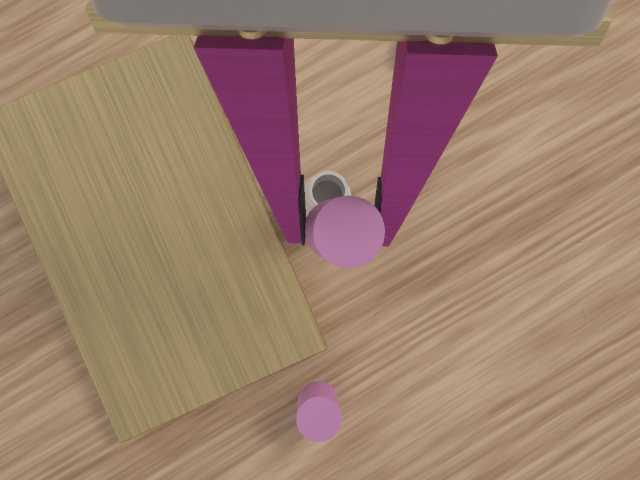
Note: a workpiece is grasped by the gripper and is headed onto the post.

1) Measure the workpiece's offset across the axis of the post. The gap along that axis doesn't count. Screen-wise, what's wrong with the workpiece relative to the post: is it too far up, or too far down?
It's too far down on the screen.

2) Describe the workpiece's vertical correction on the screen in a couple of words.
Move it up

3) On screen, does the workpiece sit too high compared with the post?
No

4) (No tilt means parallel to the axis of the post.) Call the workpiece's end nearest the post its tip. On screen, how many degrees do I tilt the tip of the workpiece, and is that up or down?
4°, down

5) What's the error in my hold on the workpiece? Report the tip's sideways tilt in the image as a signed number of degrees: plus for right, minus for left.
-6°

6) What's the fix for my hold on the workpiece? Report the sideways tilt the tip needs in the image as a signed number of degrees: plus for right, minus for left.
6°

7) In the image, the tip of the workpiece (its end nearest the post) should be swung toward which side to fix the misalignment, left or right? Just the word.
right

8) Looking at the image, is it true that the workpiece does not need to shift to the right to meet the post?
Yes

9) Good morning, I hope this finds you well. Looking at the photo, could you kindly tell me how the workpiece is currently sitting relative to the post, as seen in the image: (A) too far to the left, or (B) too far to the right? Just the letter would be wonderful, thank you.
B
